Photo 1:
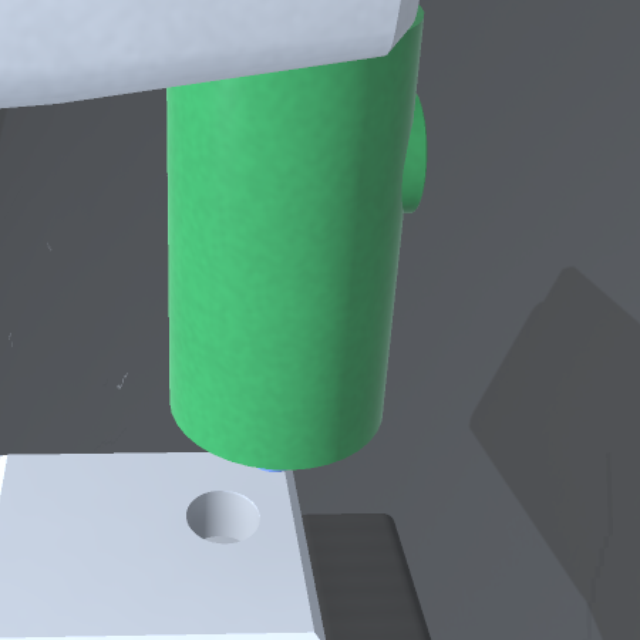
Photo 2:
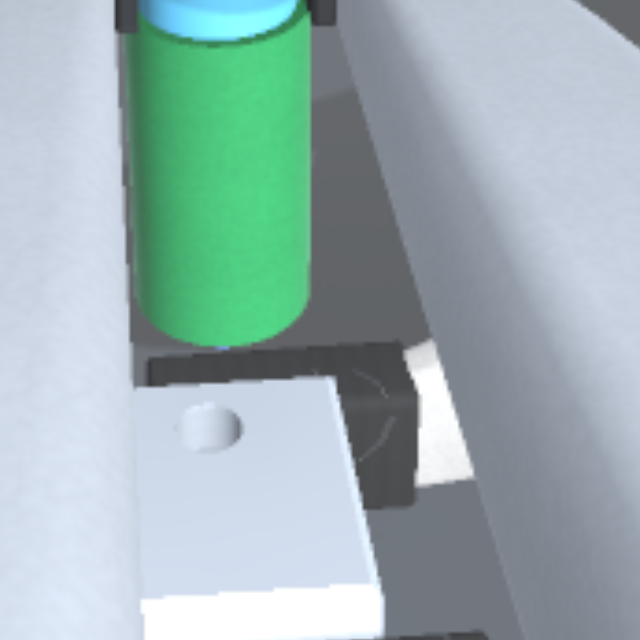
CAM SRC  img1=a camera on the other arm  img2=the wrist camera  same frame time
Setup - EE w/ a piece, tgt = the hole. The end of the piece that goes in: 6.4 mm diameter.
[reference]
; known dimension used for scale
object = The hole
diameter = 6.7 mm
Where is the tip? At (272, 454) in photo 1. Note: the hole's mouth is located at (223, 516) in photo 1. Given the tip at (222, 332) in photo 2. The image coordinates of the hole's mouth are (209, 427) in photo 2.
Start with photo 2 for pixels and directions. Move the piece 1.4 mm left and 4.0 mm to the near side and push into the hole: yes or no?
Yes. It's already straight, so go ahead.
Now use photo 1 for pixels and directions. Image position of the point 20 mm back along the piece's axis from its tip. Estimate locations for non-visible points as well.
(282, 246)
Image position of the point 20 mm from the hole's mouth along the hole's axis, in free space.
(229, 330)
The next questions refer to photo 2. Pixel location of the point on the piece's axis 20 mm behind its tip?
(219, 165)
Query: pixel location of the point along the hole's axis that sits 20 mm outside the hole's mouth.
(208, 263)
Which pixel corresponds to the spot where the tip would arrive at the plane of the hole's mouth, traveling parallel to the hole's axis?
(222, 399)
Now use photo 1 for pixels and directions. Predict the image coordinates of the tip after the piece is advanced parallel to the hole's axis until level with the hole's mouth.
(268, 529)
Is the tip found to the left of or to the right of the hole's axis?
Right
